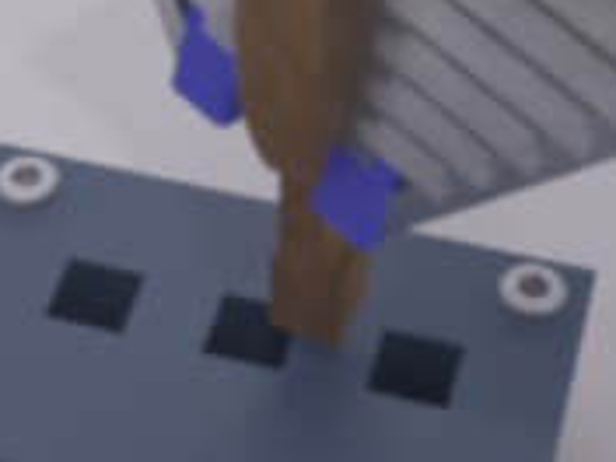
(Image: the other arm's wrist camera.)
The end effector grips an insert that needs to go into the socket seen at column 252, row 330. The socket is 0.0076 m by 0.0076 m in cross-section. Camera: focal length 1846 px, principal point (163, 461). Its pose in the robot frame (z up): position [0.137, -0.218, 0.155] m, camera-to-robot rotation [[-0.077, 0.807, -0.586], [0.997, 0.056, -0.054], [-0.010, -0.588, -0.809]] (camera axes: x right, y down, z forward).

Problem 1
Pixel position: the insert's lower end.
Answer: (317, 327)
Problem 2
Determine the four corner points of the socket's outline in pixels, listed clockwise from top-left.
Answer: (224, 291), (302, 309), (281, 369), (201, 351)
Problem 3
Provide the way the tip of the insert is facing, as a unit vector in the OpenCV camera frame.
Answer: [0.05, 0.44, 0.89]
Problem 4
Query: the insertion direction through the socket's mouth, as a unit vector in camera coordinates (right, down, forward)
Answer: [0.01, 0.59, 0.81]
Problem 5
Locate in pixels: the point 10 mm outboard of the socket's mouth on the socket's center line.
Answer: (255, 257)
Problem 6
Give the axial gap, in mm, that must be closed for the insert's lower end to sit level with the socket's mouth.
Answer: 1 mm
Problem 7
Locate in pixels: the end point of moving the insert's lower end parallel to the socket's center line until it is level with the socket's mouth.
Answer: (316, 336)
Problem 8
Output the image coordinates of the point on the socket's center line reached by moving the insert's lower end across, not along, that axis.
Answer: (253, 321)
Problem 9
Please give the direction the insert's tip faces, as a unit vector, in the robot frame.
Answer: [-0.17, 0.03, -0.98]
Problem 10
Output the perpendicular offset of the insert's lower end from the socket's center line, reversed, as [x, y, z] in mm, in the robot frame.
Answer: [-0.3, -6.0, 0.0]
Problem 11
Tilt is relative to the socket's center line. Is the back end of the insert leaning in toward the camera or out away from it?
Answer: toward
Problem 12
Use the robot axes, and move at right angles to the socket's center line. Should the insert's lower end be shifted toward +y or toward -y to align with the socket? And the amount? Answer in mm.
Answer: 6 mm -y
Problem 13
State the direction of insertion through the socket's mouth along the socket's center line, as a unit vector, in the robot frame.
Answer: [0.00, 0.00, -1.00]
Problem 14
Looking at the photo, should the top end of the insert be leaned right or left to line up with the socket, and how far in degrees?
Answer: Right, 1.7°
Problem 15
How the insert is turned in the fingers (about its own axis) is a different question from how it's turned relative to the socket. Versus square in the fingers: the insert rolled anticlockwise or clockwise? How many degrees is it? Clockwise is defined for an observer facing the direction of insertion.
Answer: 19.6° anticlockwise
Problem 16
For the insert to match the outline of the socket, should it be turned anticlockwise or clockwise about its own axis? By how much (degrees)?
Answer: 8.8° anticlockwise
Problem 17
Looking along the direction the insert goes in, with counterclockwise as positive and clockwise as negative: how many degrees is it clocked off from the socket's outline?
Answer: -8.8°
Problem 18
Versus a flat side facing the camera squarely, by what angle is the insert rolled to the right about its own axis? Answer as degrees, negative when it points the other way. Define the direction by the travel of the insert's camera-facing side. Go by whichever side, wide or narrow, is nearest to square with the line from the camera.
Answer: -21.6
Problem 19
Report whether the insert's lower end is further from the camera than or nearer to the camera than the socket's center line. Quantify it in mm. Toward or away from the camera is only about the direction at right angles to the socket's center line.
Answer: 0 mm
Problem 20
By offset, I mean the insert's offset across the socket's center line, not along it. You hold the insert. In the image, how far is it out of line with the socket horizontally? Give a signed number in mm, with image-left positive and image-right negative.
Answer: -6 mm
